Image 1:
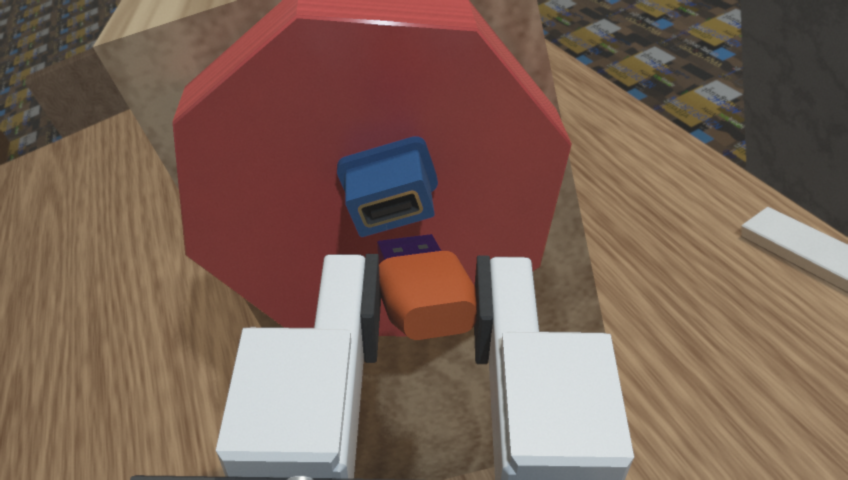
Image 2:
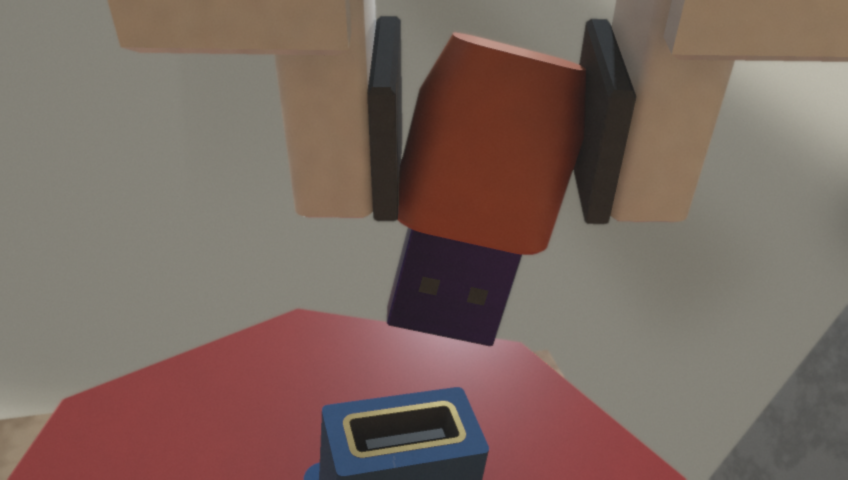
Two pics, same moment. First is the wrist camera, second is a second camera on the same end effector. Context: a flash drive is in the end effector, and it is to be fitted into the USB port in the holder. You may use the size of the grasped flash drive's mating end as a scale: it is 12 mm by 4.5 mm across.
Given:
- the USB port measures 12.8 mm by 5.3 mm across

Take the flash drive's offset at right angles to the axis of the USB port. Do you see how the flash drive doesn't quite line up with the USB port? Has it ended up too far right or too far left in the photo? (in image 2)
It's ended up too far right.

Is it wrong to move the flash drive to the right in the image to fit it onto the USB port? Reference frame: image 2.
Yes

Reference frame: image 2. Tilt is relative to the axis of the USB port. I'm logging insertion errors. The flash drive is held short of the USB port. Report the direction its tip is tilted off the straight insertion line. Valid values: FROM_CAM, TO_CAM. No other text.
TO_CAM

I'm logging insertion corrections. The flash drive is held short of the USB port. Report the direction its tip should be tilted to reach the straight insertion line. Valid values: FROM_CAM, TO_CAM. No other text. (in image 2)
FROM_CAM

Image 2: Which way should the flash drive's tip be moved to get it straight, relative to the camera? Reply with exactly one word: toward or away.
away

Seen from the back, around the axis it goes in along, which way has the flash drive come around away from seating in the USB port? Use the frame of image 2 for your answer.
Clockwise

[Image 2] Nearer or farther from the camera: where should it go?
nearer

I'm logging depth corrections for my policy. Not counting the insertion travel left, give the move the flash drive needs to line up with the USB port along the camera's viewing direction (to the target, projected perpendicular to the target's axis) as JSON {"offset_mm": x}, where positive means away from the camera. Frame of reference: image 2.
{"offset_mm": -1.3}

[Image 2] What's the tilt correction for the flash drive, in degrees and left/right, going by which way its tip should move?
7° right

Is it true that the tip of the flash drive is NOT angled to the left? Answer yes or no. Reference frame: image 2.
no

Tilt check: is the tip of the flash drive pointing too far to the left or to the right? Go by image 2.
left
